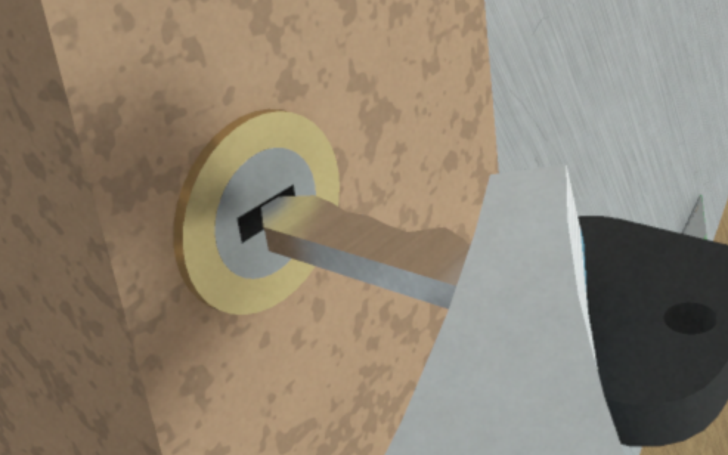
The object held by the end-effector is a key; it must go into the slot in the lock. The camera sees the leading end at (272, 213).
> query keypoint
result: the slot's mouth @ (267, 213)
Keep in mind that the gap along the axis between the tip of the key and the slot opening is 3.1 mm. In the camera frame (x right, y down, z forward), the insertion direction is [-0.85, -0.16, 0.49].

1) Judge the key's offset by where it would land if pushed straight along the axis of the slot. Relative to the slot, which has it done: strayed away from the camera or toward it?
toward

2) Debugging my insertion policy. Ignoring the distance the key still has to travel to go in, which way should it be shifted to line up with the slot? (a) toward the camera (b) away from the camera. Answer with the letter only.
b

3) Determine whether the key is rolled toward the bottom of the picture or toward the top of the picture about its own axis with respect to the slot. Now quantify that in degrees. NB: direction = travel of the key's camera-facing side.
0°

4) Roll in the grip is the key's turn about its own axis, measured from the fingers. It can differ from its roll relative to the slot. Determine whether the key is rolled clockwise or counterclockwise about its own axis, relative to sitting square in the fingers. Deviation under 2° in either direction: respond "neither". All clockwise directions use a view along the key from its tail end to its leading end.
Clockwise

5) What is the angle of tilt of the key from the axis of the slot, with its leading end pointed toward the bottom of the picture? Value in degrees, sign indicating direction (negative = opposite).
0

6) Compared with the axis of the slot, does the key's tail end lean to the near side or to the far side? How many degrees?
0°

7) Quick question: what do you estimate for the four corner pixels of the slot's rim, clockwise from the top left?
(236, 218), (293, 183), (297, 208), (241, 243)

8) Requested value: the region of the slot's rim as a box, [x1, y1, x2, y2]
[236, 183, 297, 243]

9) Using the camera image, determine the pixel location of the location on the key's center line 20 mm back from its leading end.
(437, 262)

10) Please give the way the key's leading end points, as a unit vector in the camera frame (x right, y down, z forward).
[-0.85, -0.16, 0.50]

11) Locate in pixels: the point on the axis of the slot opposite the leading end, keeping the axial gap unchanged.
(290, 220)

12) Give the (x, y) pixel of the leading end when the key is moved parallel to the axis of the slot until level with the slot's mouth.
(249, 206)

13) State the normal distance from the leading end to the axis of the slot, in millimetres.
3
